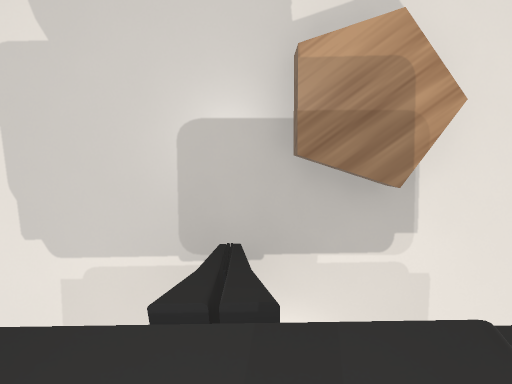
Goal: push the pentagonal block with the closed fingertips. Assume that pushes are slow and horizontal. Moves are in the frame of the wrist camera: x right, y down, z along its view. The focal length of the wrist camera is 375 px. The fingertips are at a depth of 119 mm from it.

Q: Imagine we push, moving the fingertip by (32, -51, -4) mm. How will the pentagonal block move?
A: It slides, and turns clockwise by about 25° (seen from above).
